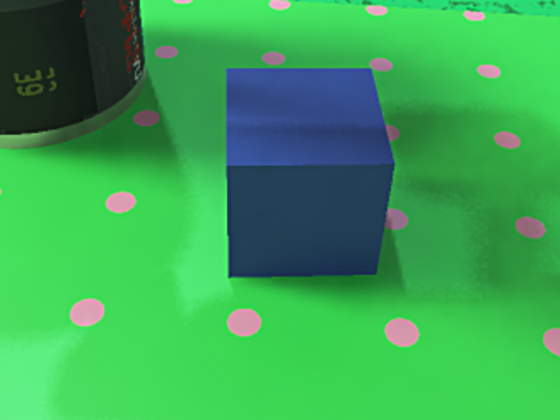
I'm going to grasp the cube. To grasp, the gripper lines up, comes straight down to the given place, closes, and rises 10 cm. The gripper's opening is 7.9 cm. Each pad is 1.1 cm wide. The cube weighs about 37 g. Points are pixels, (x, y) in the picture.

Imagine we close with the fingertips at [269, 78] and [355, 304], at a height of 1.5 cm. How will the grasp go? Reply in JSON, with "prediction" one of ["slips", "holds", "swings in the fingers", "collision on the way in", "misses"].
{"prediction": "holds"}
